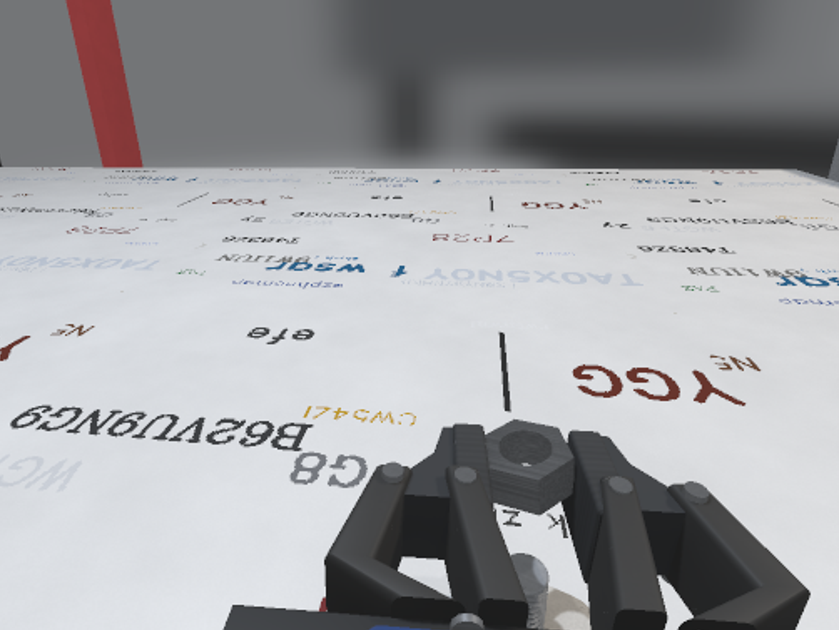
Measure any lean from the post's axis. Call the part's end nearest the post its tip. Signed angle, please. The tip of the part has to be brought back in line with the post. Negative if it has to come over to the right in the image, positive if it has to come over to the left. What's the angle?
5.9°
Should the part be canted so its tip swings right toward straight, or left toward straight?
Left
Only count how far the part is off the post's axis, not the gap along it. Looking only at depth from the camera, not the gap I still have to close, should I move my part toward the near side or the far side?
Toward the near side.
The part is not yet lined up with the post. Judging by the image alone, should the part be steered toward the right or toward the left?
Toward the right
